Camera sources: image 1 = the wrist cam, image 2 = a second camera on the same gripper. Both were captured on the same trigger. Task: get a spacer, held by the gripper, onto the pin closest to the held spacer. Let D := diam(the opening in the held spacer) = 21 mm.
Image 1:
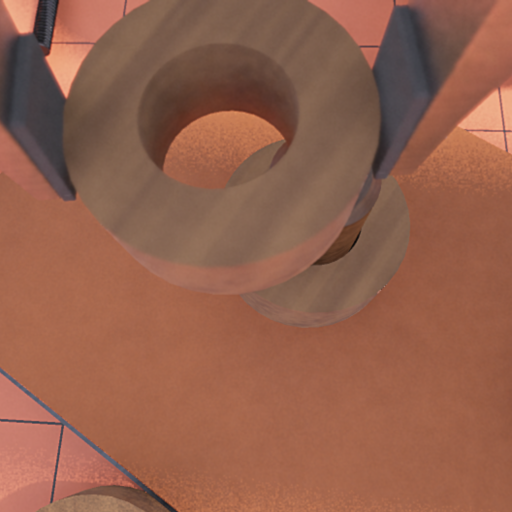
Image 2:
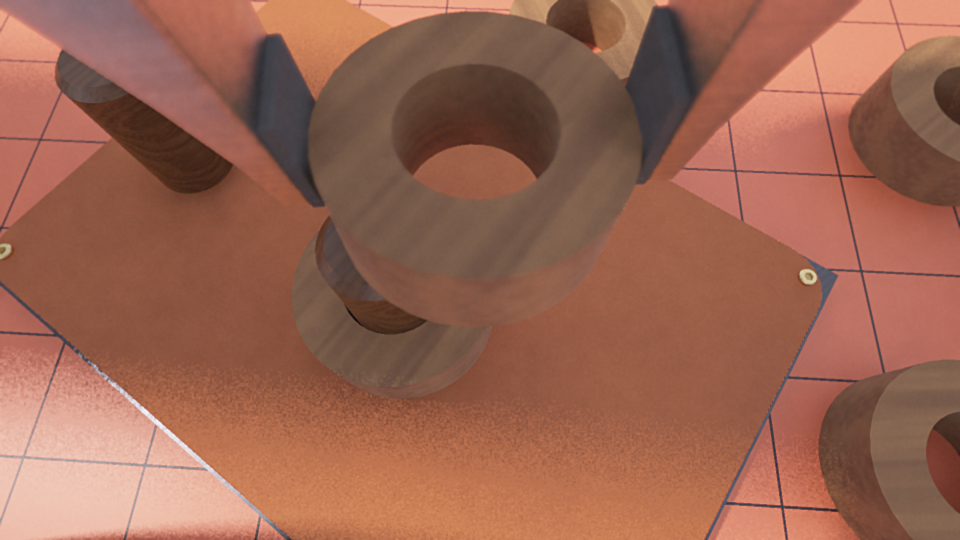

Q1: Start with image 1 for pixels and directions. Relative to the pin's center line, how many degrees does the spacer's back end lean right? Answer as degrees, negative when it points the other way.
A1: -1

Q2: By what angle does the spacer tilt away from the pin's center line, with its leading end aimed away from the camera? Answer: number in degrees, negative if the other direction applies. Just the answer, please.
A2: 3

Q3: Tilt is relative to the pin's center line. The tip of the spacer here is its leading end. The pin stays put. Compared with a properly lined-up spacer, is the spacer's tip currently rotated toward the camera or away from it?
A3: The tip is rotated 3° away from the camera.

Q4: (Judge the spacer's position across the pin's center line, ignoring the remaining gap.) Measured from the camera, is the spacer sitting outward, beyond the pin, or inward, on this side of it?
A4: Inward

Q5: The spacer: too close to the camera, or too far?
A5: Too close
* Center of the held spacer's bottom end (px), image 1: (227, 169)
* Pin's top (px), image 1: (326, 171)
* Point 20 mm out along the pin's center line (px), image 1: (346, 102)
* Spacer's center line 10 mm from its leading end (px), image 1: (222, 138)
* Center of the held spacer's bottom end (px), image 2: (474, 200)
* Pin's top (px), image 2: (372, 239)
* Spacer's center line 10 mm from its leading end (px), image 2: (475, 160)
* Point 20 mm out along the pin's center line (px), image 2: (340, 173)
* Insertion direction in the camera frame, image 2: [0.01, 0.37, 0.93]
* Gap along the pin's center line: 7.4 mm
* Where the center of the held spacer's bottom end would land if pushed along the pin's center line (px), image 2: (475, 222)
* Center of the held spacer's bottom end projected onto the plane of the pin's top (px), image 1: (229, 189)

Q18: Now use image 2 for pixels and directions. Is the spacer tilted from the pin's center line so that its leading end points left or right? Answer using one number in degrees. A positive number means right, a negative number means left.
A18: -3

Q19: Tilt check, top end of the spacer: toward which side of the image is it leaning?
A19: Right

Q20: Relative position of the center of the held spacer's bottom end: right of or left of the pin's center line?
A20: Right

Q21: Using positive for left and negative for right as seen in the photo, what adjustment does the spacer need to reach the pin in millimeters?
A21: +17.2 mm
